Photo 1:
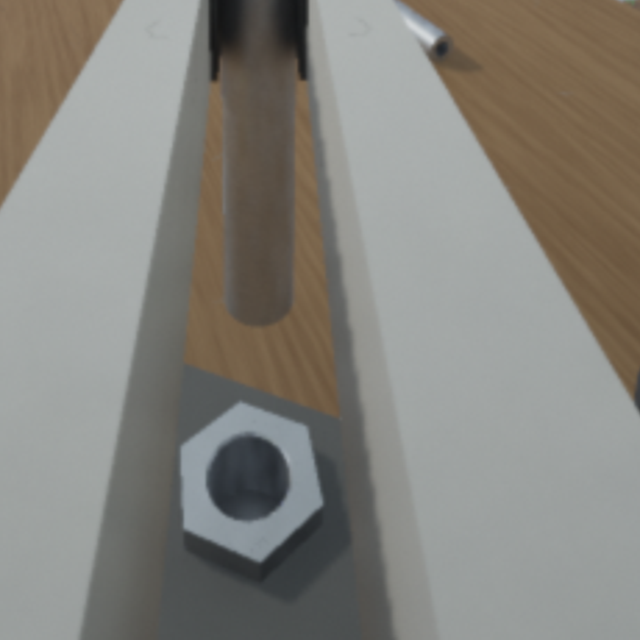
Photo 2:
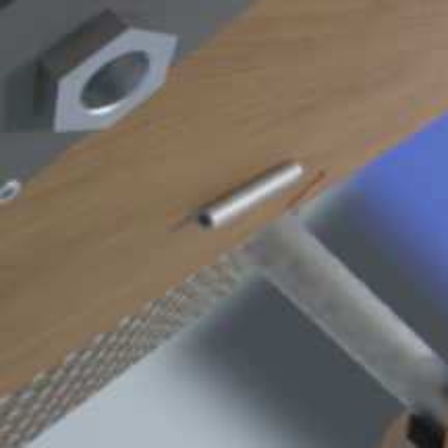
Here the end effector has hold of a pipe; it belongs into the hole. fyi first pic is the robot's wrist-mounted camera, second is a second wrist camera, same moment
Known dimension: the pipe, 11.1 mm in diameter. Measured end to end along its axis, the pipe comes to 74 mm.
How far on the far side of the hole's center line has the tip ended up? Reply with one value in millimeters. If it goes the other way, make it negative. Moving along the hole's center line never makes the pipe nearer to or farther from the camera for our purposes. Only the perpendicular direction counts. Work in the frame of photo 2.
1.2

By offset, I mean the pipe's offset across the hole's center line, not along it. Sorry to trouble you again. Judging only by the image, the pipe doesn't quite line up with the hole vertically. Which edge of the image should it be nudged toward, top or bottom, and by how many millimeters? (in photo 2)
Top, 1.4 mm

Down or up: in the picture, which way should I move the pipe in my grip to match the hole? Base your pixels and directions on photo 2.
up

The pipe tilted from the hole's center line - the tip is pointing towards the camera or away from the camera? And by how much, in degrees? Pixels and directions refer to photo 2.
0°
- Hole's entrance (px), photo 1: (249, 474)
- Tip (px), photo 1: (259, 297)
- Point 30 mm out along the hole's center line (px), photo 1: (248, 323)
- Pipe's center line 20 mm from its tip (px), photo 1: (258, 187)
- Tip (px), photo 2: (265, 233)
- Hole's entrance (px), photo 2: (117, 82)
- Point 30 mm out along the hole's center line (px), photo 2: (252, 209)
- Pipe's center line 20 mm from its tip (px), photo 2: (346, 309)
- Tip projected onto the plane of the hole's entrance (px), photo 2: (113, 90)
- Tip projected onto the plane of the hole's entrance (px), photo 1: (259, 469)

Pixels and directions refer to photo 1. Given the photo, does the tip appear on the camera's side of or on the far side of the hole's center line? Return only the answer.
Far side
